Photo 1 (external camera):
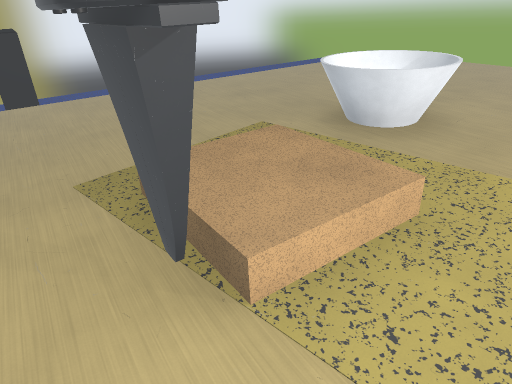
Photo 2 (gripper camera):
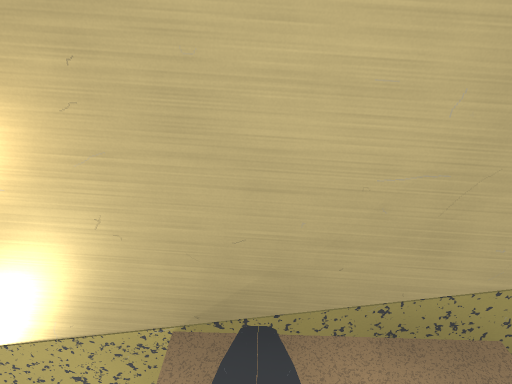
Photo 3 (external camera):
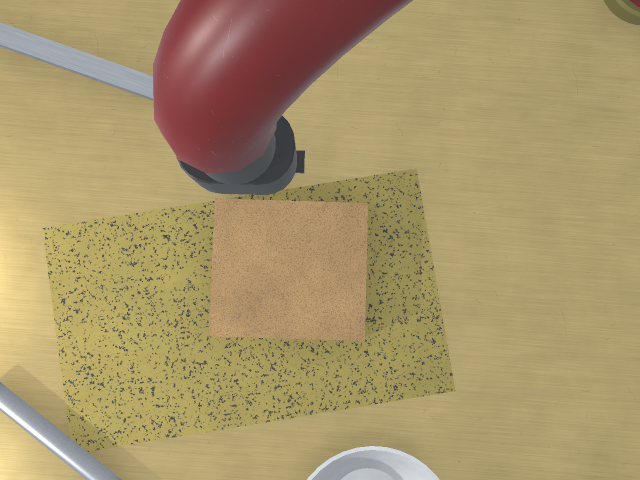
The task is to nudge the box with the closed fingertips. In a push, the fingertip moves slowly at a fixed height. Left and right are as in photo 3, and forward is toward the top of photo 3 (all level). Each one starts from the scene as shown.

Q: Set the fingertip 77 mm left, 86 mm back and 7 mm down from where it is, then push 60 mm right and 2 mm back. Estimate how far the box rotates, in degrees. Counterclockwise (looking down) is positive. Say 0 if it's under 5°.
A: 0

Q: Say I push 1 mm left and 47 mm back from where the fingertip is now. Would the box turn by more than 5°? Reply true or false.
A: true

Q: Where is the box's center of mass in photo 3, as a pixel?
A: (289, 269)

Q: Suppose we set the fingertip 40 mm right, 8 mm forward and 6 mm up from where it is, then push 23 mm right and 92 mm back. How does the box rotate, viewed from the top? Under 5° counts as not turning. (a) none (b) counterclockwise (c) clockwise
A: c

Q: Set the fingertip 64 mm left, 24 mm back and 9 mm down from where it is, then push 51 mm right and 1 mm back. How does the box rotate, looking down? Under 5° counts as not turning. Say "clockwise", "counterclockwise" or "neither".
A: clockwise

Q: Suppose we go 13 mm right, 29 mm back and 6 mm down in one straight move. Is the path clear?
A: No

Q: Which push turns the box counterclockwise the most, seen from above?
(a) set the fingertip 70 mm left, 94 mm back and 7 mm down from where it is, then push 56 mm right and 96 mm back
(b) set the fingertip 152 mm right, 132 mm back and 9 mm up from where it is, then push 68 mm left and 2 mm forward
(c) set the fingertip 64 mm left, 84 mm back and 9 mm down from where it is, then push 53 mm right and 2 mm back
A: (a)

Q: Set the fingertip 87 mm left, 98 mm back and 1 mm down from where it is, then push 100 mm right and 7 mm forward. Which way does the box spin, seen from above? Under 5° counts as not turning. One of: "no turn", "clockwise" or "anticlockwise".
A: no turn

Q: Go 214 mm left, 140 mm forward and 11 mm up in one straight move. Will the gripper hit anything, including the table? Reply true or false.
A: false

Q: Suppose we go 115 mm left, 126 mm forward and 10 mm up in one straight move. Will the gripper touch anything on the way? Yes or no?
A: No

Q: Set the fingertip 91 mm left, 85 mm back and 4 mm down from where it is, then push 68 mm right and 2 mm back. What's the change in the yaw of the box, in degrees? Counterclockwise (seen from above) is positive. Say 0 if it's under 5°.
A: 0

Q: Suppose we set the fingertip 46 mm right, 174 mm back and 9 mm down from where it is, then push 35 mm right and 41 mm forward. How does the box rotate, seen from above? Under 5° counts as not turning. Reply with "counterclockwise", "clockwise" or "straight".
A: counterclockwise

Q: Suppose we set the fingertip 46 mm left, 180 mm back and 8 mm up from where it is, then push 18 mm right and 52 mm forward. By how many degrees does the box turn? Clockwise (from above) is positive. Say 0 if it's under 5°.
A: 11
